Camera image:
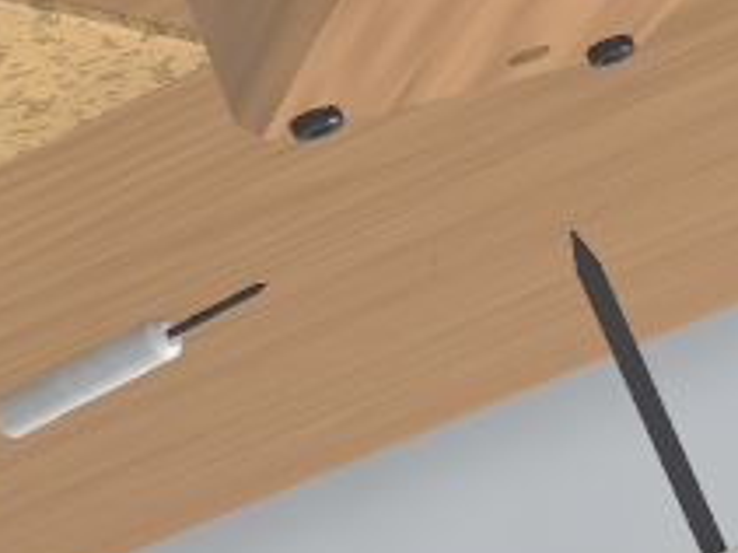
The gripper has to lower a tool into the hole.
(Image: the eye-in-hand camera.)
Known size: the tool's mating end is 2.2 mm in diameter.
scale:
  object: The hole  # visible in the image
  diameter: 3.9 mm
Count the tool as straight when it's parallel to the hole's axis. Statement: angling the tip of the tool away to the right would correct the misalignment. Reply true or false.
true
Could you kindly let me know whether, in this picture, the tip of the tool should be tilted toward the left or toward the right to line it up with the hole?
The tip should be tilted toward the right.
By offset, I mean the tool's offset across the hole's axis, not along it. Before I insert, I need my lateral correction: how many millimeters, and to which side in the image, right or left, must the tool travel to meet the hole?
1.9 mm, right
